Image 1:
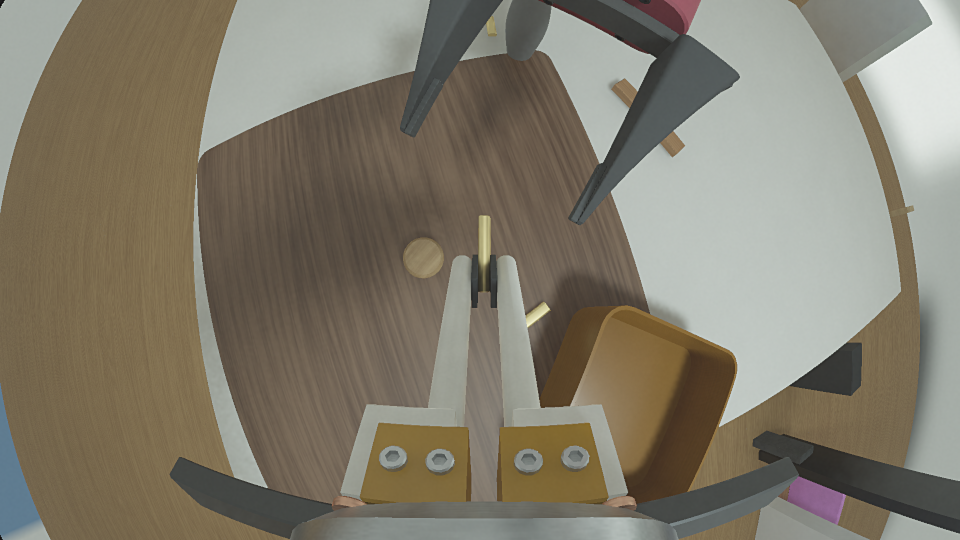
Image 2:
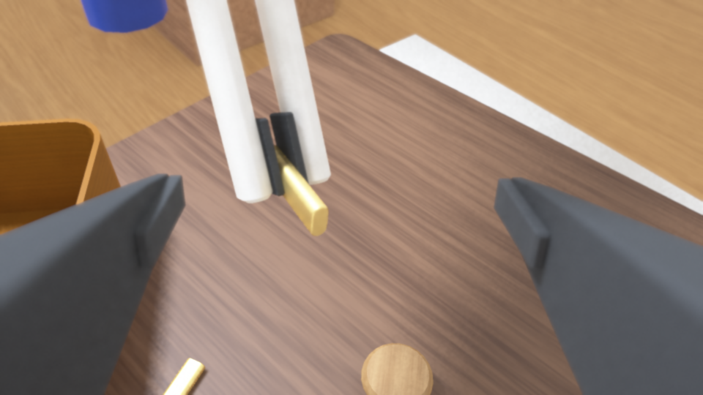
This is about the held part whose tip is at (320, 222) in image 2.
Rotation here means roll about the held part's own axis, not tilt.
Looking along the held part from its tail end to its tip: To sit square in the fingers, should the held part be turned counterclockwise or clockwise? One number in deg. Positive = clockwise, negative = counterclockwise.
4
